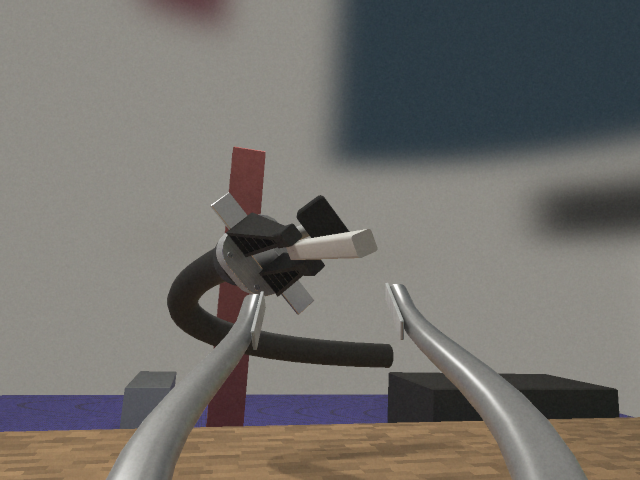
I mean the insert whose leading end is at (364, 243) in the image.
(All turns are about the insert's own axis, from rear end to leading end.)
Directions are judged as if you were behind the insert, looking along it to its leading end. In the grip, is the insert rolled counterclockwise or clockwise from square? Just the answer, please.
counterclockwise

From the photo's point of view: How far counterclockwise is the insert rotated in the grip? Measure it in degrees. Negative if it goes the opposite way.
-18
